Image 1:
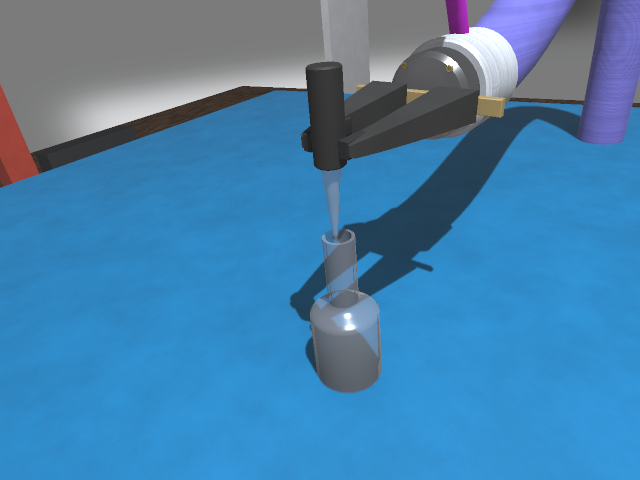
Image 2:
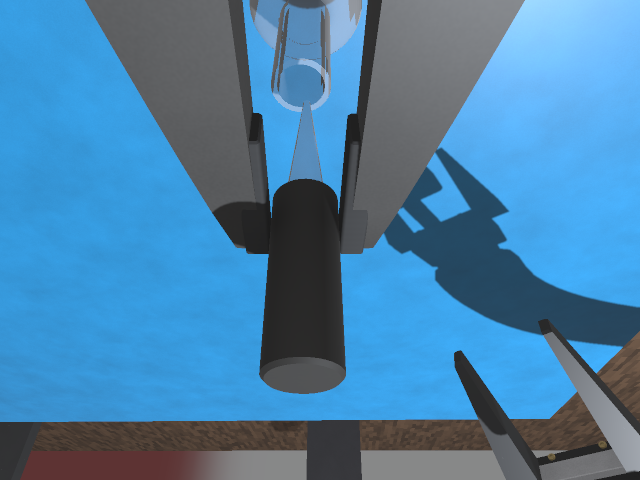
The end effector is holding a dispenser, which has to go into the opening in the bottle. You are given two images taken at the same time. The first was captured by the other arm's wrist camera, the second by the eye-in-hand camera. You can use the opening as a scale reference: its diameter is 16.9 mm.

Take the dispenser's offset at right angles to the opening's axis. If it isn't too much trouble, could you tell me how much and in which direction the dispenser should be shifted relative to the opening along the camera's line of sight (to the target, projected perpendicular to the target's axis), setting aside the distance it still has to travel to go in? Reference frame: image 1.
6 mm away from the camera

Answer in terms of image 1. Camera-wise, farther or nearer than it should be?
Nearer

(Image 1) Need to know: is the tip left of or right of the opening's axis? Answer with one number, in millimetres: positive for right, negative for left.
-2

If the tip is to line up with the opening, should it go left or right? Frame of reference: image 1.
Right

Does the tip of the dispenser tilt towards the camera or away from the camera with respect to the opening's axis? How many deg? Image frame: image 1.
1° away

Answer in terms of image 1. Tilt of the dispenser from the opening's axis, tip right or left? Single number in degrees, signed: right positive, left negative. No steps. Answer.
-1

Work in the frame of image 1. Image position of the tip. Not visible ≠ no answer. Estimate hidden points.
(335, 238)

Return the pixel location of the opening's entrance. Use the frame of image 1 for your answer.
(338, 236)

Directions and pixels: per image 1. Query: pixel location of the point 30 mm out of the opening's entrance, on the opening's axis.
(334, 193)

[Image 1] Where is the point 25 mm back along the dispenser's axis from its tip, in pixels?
(333, 202)

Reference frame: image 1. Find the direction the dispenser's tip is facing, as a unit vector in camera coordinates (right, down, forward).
[0.08, 0.86, 0.51]

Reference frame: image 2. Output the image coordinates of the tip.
(306, 102)

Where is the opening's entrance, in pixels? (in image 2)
(300, 86)

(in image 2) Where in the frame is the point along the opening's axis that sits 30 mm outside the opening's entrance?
(297, 140)

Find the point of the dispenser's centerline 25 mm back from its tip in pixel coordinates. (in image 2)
(306, 147)

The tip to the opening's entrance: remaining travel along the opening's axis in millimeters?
2 mm

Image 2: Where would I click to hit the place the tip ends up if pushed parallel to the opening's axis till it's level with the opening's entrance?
(306, 99)

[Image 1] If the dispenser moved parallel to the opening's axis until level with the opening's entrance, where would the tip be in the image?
(335, 241)

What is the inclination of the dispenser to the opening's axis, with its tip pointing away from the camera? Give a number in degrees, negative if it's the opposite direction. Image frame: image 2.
0
